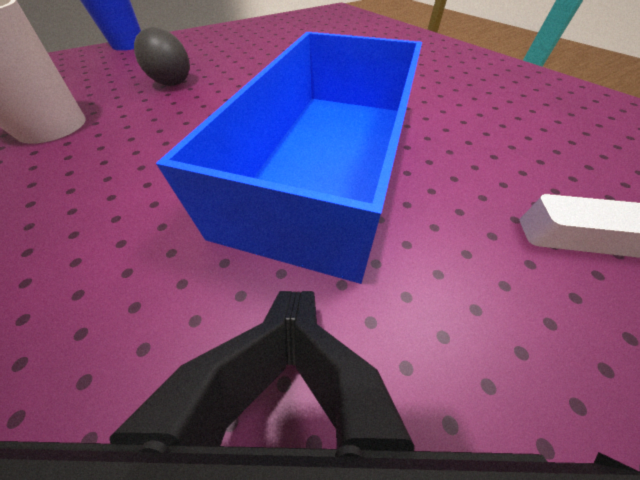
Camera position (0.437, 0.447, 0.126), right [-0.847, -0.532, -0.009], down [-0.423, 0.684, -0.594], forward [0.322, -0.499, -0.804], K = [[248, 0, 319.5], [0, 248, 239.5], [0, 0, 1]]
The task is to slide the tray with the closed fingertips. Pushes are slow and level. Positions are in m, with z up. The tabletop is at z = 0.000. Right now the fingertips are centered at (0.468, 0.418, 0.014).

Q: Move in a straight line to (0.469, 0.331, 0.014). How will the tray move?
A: It slides, and turns counterclockwise by about 20° (seen from above).

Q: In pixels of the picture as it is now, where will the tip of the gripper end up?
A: (375, 198)

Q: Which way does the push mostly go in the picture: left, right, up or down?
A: up

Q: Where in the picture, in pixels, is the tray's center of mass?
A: (327, 138)
